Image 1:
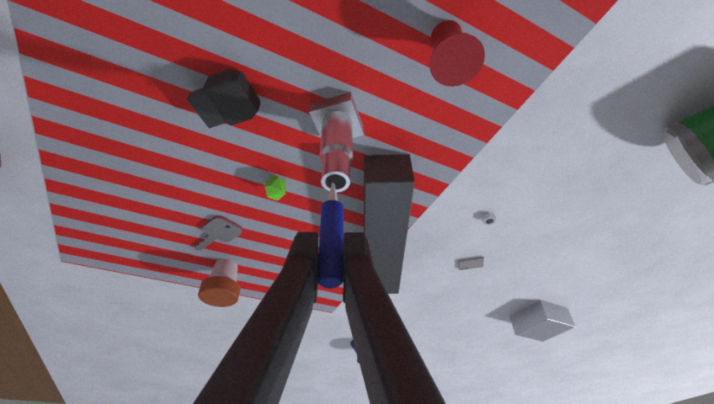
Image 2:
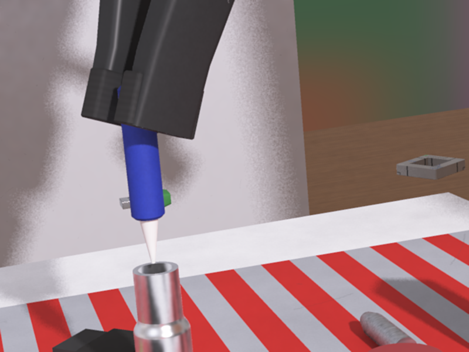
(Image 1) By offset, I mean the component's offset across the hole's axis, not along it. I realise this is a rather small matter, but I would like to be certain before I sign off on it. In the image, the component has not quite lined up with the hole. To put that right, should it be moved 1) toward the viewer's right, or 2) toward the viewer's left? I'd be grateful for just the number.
1
